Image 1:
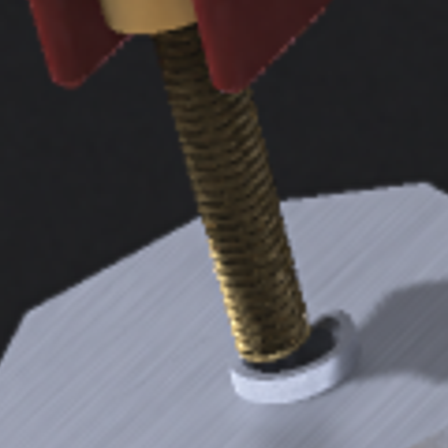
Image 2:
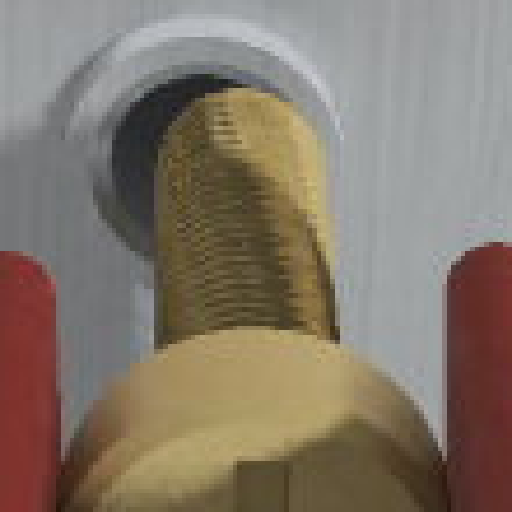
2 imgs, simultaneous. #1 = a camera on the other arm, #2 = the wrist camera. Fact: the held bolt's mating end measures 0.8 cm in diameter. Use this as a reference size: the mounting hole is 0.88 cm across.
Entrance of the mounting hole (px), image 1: (290, 342)
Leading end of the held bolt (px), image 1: (274, 341)
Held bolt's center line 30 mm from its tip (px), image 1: (202, 68)
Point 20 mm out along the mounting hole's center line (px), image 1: (247, 164)
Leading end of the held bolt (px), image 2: (239, 164)
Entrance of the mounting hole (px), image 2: (202, 169)
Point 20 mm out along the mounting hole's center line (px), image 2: (200, 340)
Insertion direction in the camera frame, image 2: [-0.01, -0.44, 0.90]
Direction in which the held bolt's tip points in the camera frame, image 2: [-0.02, -0.43, 0.90]
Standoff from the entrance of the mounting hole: 0.2 mm
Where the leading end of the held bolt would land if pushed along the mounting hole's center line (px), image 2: (239, 162)
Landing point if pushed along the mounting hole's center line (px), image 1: (275, 342)
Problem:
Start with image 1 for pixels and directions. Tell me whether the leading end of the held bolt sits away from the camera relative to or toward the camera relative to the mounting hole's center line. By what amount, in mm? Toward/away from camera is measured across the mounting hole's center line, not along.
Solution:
Away, 0.9 mm
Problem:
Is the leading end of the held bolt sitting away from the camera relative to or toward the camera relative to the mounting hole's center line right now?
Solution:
Away
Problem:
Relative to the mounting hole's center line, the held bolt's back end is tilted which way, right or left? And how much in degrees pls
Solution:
Left, 0.9 degrees
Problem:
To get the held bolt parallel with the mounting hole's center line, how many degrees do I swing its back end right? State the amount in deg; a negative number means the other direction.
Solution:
0.9
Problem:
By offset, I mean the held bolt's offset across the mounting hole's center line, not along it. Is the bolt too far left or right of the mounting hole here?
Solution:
left
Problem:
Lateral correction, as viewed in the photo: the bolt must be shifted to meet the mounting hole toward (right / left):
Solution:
Right
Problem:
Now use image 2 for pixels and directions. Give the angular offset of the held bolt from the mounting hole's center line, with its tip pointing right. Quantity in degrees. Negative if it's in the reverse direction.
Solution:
-0.6
